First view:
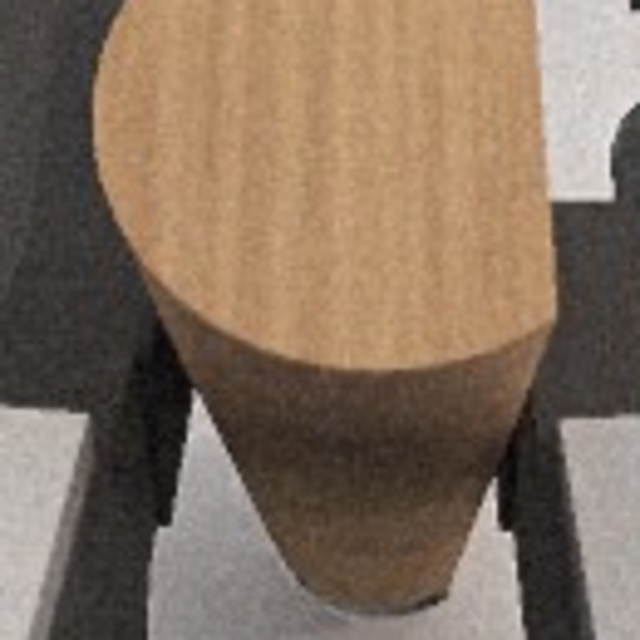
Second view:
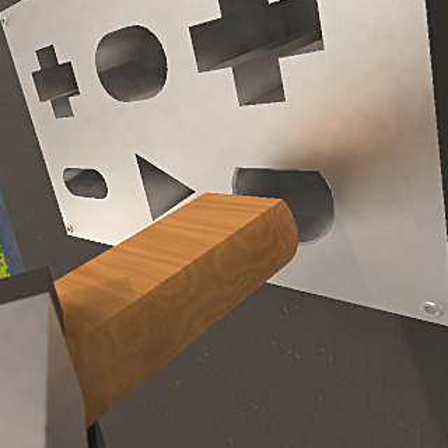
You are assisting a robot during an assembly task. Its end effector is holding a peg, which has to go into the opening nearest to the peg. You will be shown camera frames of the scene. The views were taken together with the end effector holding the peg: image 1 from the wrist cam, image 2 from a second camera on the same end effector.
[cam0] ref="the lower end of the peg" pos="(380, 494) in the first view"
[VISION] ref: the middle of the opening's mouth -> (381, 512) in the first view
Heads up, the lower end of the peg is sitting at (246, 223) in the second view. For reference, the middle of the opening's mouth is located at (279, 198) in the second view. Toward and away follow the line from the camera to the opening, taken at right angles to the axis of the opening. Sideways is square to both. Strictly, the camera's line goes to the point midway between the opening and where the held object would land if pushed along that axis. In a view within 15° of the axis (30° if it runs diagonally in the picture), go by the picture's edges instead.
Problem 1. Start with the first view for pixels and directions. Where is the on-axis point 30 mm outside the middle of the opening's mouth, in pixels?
(379, 484)
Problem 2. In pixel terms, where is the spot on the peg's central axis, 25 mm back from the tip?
(380, 463)
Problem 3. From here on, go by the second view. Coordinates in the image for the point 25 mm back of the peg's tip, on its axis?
(201, 254)
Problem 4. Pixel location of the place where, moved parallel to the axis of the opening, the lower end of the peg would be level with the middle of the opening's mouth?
(280, 198)
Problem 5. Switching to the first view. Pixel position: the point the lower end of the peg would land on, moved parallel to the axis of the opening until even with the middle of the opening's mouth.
(381, 515)
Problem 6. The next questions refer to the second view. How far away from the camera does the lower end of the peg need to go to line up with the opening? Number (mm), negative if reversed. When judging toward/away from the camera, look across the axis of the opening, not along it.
0.4
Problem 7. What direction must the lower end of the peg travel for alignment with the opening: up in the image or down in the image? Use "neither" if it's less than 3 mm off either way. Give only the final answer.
neither
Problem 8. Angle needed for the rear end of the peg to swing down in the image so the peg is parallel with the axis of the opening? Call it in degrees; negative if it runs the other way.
1.2
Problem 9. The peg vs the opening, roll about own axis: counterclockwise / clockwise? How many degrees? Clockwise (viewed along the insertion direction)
0.0°
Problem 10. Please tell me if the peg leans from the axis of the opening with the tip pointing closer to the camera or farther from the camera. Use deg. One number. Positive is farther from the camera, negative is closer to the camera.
-0.5
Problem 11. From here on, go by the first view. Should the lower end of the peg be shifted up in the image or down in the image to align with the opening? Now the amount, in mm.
0.5 mm up
